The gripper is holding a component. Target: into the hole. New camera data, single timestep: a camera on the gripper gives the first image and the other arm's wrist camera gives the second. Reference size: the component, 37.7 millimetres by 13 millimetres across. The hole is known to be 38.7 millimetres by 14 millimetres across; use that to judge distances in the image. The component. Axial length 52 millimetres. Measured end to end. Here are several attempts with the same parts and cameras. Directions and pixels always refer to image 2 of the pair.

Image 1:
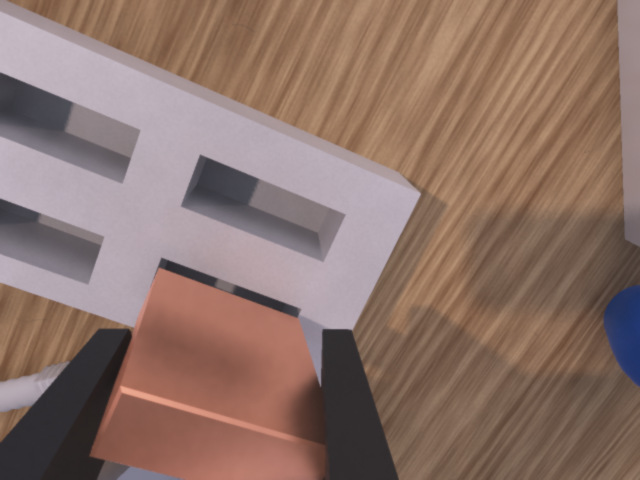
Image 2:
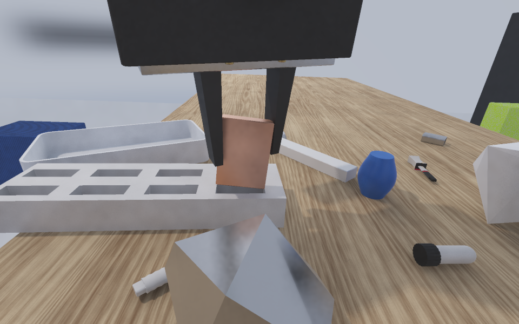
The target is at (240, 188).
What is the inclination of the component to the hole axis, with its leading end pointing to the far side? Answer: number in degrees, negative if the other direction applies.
-4

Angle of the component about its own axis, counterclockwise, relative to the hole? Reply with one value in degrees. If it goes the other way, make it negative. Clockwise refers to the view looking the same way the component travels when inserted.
-2

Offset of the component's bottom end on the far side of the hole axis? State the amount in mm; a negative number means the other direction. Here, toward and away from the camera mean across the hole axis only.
0.0

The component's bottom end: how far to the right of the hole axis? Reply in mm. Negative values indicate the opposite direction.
0.0

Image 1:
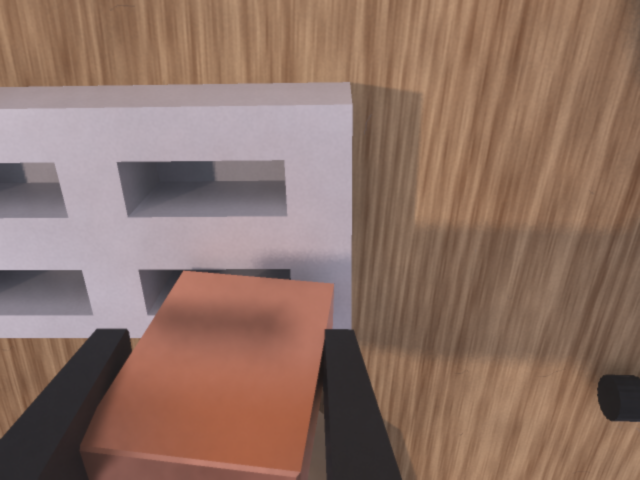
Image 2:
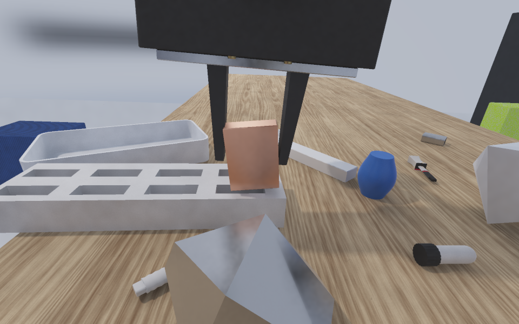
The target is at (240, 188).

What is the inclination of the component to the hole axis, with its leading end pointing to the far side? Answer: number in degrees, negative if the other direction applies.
4

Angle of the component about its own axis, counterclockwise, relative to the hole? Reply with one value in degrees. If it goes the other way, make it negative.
-2

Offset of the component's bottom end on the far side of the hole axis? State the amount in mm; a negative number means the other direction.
1.1

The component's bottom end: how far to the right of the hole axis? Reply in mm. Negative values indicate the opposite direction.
11.5

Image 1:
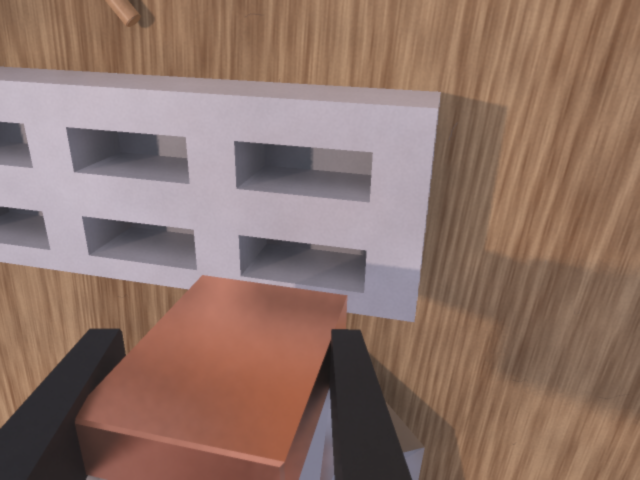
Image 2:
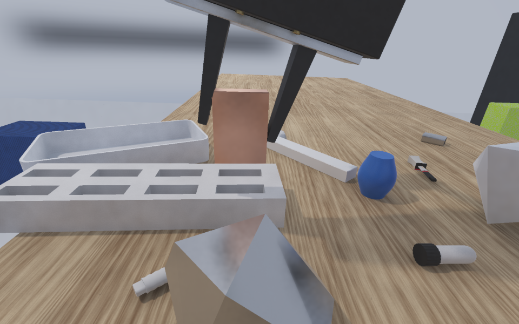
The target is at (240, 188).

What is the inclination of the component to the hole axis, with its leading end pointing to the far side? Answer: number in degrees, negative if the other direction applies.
0

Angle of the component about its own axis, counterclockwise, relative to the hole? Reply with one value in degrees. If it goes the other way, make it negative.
0

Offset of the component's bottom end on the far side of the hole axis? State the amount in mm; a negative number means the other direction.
0.4

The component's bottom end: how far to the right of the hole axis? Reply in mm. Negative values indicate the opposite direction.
-0.2

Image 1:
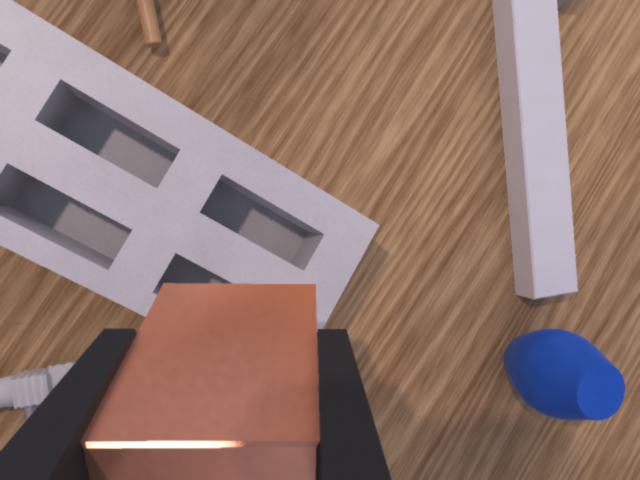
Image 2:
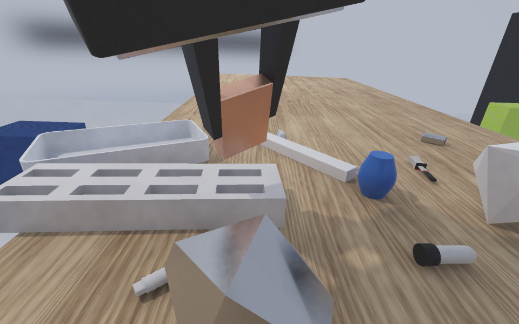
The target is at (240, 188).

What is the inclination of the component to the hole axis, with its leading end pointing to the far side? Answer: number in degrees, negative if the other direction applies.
25

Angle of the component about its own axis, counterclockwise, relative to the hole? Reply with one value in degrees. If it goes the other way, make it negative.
32

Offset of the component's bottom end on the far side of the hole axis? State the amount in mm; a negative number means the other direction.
6.0

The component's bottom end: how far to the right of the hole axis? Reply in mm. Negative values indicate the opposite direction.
0.5
